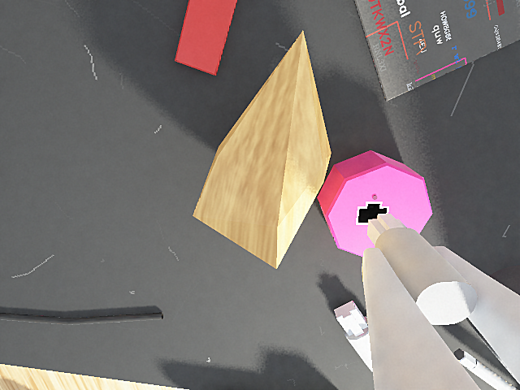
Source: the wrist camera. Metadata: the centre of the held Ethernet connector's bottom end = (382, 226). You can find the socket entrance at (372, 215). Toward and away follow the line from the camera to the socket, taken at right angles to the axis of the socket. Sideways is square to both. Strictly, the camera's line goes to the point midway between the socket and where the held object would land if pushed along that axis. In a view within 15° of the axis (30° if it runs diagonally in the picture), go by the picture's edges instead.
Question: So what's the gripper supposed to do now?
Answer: Shift the held Ethernet connector 0.5 mm left and 0.6 mm to the far side. Then guide it straight in.

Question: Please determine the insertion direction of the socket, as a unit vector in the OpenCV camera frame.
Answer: [-0.02, -0.38, 0.93]

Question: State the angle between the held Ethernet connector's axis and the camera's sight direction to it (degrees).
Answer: 33°

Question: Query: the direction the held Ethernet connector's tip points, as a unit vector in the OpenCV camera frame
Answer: [-0.01, -0.34, 0.94]

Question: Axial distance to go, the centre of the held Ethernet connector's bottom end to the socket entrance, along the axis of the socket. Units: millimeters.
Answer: 11.4 mm

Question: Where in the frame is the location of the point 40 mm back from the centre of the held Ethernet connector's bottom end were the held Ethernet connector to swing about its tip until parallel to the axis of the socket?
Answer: (433, 292)

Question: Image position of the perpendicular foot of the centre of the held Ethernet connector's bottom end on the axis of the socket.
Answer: (381, 228)

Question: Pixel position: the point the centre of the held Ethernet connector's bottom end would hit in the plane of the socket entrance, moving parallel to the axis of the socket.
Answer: (372, 213)

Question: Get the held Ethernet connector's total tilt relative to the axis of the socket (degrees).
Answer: 2°
